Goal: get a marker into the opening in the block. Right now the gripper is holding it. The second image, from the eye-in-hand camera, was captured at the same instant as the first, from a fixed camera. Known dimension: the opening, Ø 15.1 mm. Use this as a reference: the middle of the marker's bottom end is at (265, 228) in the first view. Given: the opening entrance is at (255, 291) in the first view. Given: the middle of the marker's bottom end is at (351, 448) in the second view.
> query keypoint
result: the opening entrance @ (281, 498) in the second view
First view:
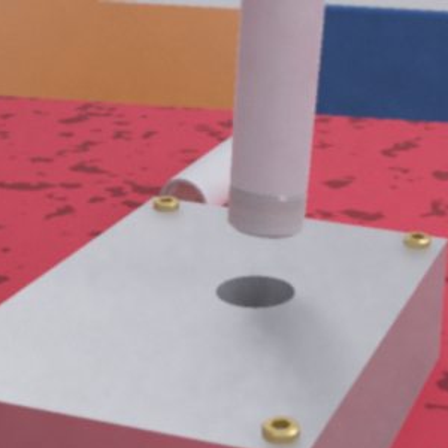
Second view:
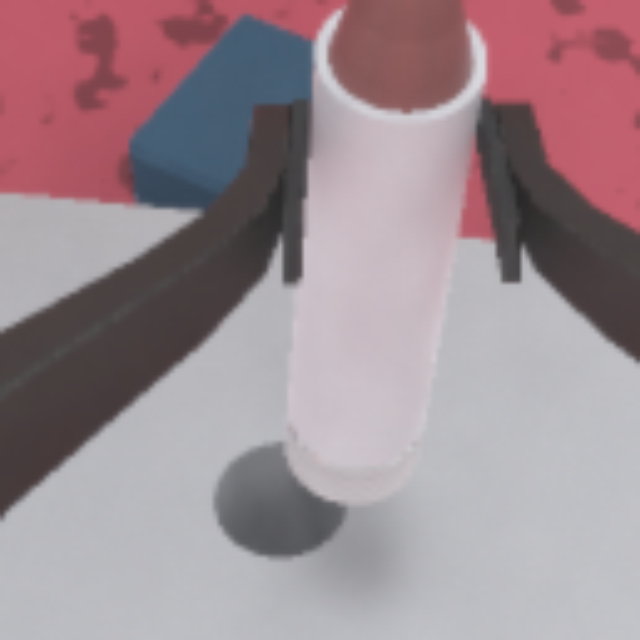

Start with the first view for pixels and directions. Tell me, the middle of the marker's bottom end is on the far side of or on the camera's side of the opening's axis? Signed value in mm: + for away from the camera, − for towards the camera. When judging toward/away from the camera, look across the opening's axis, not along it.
7.7

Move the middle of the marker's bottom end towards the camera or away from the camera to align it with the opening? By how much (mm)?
towards, 7.7 mm

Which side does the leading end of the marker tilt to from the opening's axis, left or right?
left

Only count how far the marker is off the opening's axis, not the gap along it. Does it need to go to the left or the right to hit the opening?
left

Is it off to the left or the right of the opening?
right

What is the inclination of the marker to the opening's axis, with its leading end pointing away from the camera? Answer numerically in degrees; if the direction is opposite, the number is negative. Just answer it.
-3.3

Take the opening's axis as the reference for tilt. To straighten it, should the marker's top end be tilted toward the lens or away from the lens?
Toward the lens, 3.3 degrees.
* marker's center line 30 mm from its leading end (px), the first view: (277, 67)
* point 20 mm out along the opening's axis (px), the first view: (254, 189)
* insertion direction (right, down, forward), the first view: [-0.04, 0.86, 0.51]
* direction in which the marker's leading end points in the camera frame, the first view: [-0.12, 0.88, 0.45]
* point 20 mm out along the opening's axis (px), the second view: (274, 391)
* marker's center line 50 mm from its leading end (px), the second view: (388, 160)
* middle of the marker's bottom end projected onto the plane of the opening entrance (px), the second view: (352, 499)
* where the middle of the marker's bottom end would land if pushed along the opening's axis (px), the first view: (265, 275)

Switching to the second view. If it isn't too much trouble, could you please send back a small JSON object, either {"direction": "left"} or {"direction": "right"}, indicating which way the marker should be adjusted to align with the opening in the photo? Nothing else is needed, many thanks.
{"direction": "left"}

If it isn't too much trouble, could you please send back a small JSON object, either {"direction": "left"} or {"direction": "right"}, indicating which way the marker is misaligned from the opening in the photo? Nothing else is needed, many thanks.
{"direction": "right"}
